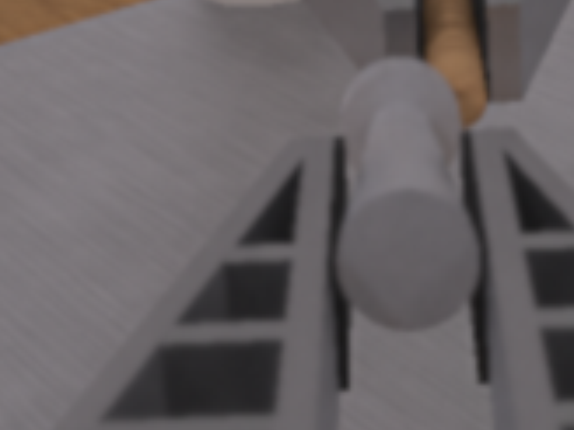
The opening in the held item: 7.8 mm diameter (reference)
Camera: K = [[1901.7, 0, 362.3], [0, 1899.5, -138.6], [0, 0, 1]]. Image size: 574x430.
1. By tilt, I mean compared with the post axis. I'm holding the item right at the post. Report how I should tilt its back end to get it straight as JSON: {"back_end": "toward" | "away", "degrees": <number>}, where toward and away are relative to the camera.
{"back_end": "away", "degrees": 13}

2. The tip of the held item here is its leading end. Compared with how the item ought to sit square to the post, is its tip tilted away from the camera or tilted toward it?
Away from the camera

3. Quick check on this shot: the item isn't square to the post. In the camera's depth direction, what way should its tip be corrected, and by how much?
Toward the camera, 13°

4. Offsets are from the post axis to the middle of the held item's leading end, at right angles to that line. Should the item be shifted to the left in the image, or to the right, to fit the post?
It should be shifted to the right.
